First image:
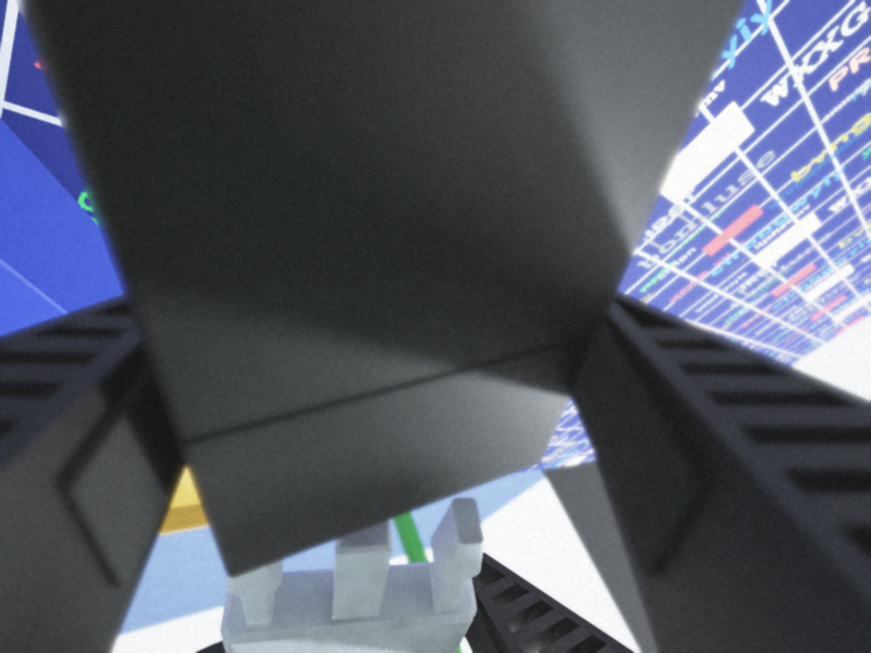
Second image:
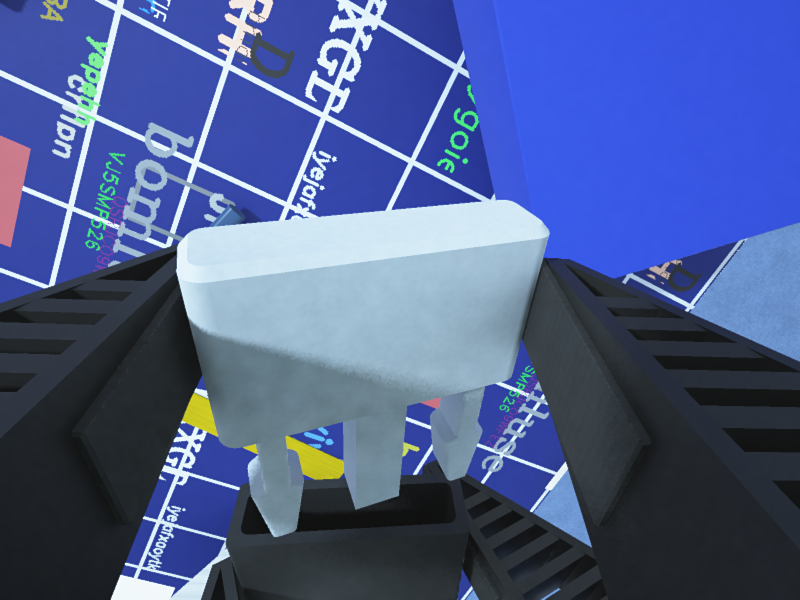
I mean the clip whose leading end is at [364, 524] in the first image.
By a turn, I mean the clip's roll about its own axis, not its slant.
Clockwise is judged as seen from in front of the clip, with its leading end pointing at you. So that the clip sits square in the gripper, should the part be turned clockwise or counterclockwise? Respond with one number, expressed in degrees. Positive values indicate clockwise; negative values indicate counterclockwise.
-20

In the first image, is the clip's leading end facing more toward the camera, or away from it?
Toward

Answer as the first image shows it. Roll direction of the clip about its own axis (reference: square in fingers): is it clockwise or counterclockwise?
Clockwise
